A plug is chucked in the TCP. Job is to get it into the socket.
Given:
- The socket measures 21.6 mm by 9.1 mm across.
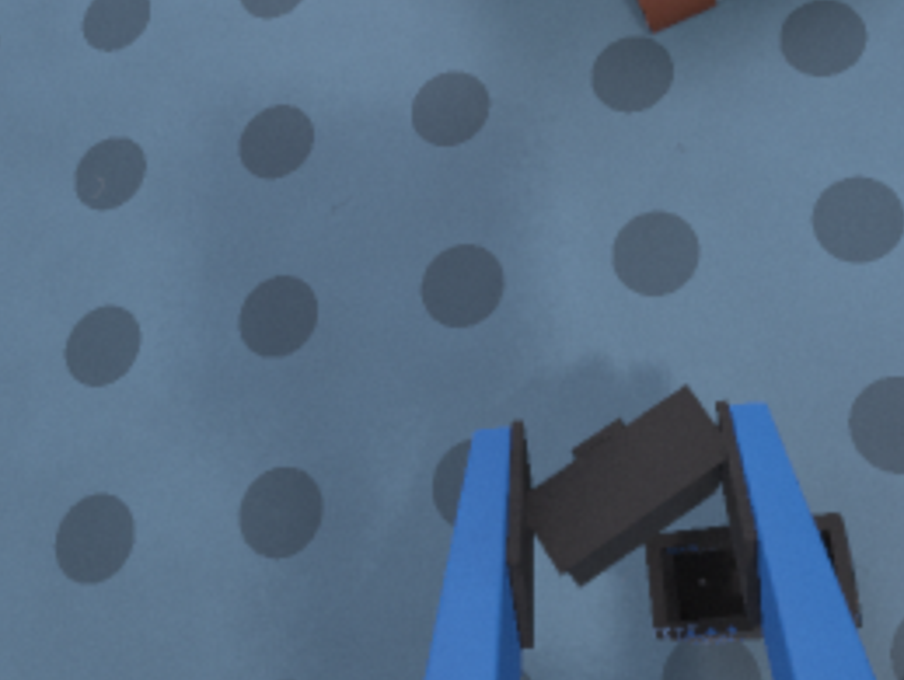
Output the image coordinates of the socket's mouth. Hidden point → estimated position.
[748, 575]

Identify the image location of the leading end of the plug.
[630, 511]

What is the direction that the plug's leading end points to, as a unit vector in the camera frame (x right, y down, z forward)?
[0.04, 0.37, 0.93]

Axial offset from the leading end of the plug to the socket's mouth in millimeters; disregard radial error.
Can't tell exactly from nearly end-on: probably 0 to 8 mm. A side view would help.

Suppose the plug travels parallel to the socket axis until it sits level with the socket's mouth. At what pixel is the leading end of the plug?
[632, 513]

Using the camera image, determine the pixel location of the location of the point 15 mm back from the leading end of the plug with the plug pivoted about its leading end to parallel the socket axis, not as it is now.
[606, 497]

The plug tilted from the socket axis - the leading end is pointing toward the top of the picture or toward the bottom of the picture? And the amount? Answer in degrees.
1 degree down

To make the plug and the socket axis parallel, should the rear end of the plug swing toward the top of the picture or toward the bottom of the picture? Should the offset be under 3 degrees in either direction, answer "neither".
neither

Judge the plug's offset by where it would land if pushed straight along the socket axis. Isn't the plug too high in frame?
Yes

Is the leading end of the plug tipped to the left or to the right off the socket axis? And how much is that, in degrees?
9 degrees left

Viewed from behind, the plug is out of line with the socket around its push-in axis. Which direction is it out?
Counterclockwise

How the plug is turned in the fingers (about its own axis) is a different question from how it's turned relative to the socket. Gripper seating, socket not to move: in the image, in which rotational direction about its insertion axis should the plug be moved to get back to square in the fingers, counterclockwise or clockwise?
Clockwise
